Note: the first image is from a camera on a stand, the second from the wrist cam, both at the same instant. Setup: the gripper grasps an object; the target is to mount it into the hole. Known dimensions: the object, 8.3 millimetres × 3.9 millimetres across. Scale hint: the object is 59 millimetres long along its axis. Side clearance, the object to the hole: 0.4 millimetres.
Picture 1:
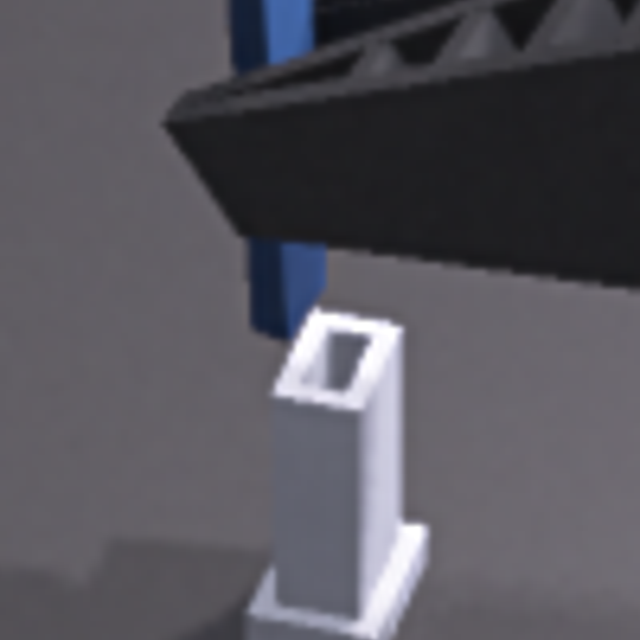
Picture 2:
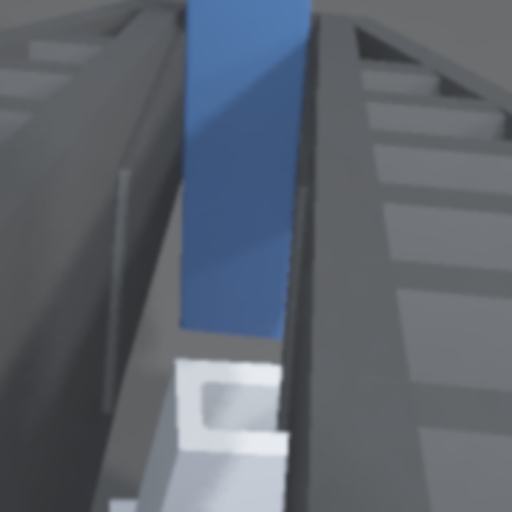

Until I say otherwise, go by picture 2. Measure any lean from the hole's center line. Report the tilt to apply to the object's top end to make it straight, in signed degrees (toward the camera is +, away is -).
-3°

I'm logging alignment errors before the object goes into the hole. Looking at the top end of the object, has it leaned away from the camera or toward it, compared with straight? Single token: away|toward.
toward

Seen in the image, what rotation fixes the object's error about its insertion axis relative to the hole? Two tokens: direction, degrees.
anticlockwise 9

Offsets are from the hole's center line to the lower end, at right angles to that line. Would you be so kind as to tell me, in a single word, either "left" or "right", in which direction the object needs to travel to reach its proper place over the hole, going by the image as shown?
right

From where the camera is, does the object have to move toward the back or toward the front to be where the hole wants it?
front

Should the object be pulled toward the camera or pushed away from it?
pulled

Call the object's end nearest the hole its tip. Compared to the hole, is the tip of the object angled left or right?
Right.

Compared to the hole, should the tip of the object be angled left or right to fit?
Left.

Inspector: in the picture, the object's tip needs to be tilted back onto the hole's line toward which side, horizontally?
Left
